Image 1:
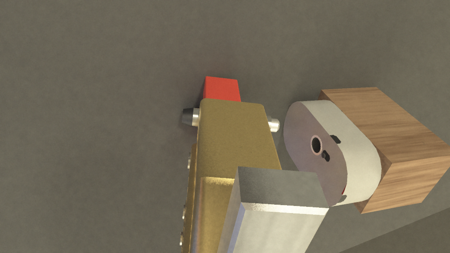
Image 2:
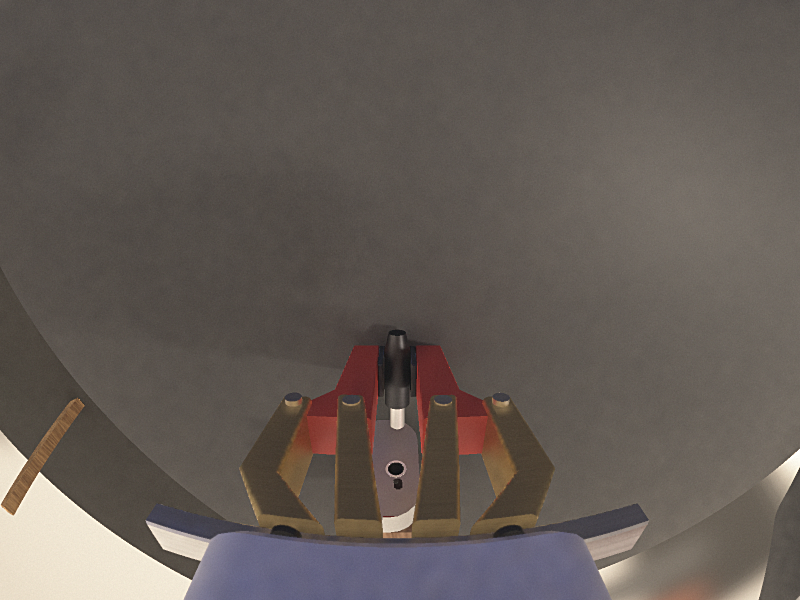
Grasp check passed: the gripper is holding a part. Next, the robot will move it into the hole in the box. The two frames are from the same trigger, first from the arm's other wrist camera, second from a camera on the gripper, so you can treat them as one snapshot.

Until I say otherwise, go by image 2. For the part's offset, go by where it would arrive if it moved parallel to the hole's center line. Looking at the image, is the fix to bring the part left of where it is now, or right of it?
The fix is to bring it left.
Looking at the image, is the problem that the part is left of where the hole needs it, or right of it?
It's right of it.
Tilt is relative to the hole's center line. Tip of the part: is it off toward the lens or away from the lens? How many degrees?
Toward the lens, 14°
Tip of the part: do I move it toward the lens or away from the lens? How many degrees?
Away from the lens, 14°
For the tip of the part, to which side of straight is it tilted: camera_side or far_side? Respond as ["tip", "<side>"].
["tip", "camera_side"]
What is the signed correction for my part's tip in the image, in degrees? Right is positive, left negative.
2°
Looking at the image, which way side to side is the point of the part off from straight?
Left
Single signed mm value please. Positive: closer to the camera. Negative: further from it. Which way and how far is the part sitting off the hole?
-13
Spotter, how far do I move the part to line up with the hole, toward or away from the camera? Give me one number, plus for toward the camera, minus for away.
+13 mm
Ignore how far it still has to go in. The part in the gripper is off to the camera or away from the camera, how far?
Away from the camera, 13 mm.
